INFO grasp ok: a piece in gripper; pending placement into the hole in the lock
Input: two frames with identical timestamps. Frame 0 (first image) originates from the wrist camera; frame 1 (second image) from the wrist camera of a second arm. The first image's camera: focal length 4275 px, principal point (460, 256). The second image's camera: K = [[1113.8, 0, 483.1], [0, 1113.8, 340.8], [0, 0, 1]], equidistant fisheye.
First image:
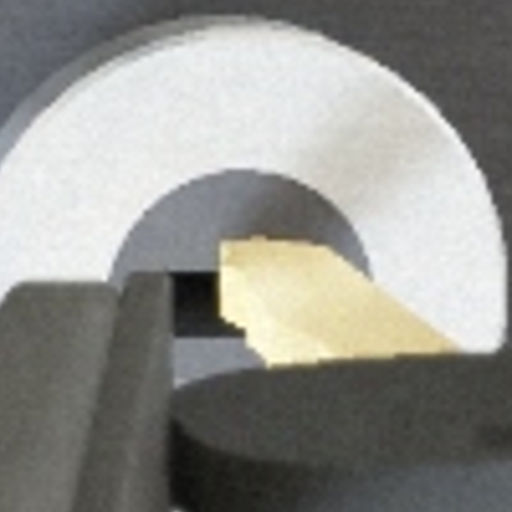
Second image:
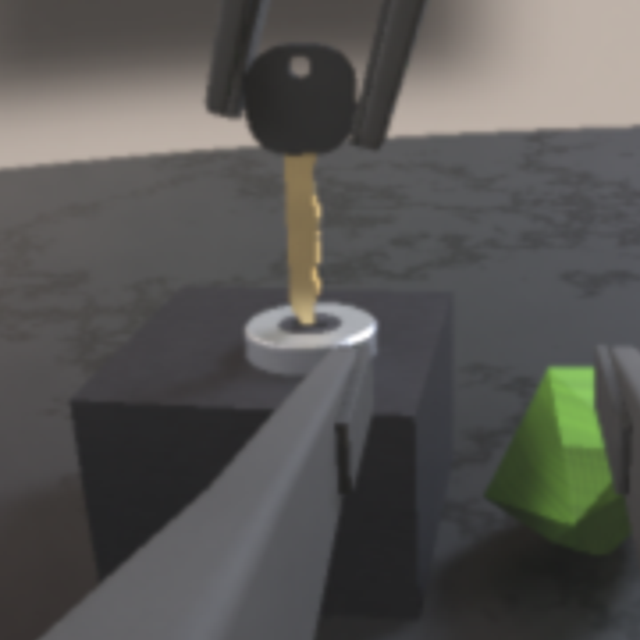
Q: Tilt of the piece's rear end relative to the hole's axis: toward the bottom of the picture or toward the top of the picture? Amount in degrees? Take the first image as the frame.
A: 0°
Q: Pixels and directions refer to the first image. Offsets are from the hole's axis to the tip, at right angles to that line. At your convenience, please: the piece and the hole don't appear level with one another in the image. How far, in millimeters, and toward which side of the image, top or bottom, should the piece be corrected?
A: Toward the bottom, 2.0 mm
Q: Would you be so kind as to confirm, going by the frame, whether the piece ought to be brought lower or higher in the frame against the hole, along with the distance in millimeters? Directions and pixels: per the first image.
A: Lower, 2.0 mm
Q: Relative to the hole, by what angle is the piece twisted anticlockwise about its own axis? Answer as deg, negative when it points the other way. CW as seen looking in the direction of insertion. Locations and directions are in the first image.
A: 5
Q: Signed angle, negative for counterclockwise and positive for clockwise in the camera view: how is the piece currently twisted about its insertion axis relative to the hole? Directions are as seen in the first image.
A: -5°
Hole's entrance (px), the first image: (240, 305)
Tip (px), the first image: (241, 265)
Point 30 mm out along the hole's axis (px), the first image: (384, 430)
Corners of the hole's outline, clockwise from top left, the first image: (165, 269), (319, 274), (315, 340), (161, 336)
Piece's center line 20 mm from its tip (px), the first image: (332, 342)
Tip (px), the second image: (309, 321)
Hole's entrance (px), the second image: (310, 323)
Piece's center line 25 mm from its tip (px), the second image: (304, 192)
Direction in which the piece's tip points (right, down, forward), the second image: [-0.01, 0.94, 0.35]
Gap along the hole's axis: 1.1 mm
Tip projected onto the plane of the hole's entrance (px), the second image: (309, 327)
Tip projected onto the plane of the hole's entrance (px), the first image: (236, 262)
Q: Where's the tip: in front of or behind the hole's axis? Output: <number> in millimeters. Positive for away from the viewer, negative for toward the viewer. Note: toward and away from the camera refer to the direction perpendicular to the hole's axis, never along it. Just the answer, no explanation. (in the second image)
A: -2.0
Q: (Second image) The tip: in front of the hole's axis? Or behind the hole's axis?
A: In front
